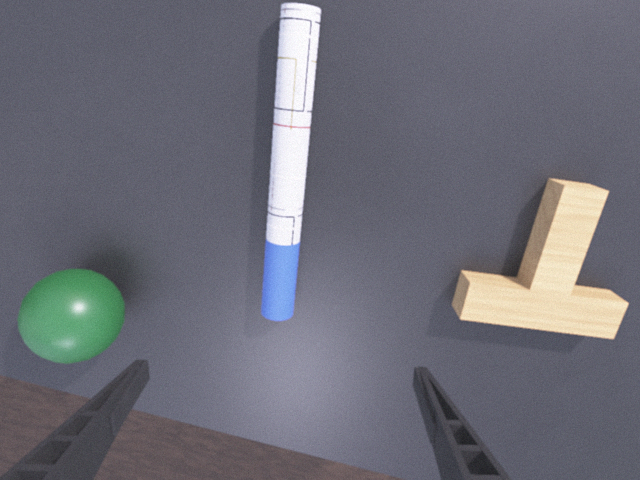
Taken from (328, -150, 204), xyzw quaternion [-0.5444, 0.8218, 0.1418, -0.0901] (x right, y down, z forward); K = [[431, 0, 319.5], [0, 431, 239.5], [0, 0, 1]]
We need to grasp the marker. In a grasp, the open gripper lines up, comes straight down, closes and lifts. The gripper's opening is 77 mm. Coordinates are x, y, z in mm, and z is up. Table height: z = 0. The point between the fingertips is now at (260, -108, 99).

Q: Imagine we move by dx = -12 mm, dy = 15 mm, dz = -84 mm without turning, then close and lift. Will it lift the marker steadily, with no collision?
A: No

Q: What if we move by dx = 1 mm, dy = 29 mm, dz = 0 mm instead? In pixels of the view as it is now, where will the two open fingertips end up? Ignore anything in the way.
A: (62, 398) and (318, 404)

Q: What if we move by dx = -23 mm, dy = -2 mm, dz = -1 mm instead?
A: (193, 422) and (441, 428)

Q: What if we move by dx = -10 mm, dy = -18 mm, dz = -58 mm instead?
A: (252, 287) and (435, 292)

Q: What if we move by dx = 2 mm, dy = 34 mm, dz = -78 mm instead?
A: (148, 287) and (311, 291)

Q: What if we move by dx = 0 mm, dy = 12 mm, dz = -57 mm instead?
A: (174, 295) and (358, 300)

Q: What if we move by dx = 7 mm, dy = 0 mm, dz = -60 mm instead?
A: (194, 267) and (379, 272)

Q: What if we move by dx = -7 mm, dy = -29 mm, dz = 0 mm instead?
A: (249, 355) and (516, 361)

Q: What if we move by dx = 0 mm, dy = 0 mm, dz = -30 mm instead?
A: (181, 317) and (396, 322)
